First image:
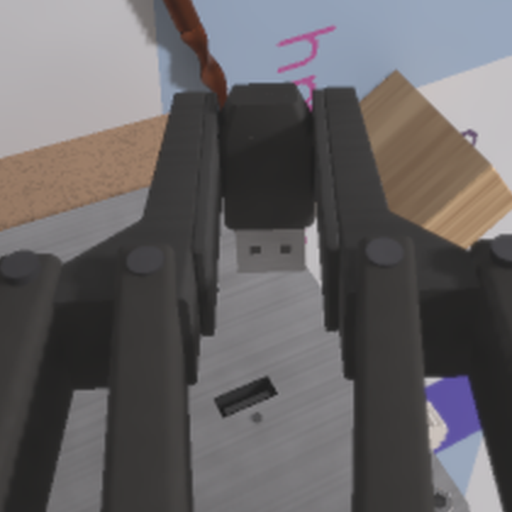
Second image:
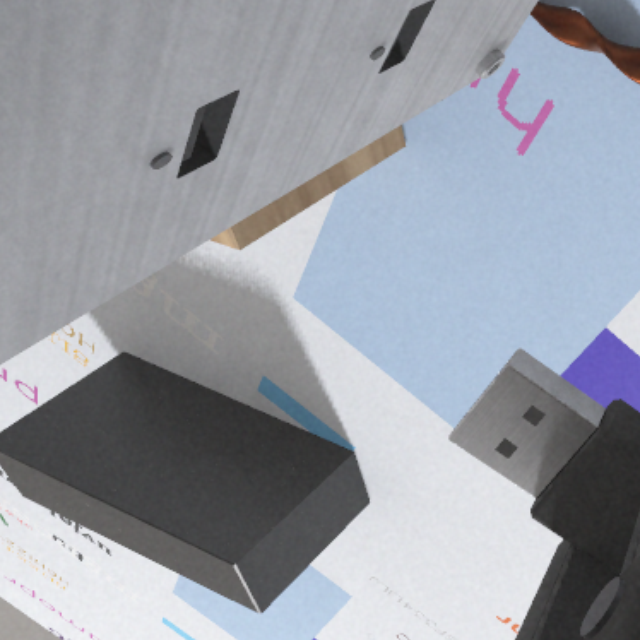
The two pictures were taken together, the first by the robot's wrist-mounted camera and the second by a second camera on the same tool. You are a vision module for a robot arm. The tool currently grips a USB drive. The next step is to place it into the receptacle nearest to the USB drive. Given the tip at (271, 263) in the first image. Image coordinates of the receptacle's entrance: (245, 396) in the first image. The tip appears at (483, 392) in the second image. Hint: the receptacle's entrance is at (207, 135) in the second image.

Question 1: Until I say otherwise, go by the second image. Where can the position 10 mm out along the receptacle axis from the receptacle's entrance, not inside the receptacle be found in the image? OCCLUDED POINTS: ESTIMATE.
(289, 207)
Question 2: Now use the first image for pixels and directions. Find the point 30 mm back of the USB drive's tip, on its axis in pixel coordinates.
(265, 128)
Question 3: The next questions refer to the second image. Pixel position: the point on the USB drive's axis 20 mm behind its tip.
(629, 493)
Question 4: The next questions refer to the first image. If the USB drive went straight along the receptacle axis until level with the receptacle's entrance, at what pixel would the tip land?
(260, 386)
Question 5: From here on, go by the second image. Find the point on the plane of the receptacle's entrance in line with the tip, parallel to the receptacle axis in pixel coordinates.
(208, 152)
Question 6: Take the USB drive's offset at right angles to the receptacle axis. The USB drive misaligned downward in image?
Yes
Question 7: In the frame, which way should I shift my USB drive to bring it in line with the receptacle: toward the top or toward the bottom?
top
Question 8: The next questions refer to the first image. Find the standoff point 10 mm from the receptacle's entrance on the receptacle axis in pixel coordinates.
(248, 366)
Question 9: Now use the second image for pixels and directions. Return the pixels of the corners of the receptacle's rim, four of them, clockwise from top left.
(196, 108), (240, 88), (216, 158), (175, 180)
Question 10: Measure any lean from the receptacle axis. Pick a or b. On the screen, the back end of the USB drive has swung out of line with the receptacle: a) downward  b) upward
b
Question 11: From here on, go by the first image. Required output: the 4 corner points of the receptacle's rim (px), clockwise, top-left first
(212, 398), (267, 375), (278, 394), (222, 418)
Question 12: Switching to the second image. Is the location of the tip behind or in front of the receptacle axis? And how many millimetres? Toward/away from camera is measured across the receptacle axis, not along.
behind, 4 mm
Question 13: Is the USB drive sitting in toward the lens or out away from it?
out
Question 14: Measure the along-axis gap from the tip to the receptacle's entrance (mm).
37 mm
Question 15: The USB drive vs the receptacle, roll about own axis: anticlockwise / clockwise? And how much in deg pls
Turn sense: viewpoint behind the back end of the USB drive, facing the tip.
clockwise, 26.7 degrees
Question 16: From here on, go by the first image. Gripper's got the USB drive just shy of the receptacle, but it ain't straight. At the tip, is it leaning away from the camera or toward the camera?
Toward
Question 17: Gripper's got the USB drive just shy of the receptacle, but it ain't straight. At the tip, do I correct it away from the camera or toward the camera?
Away
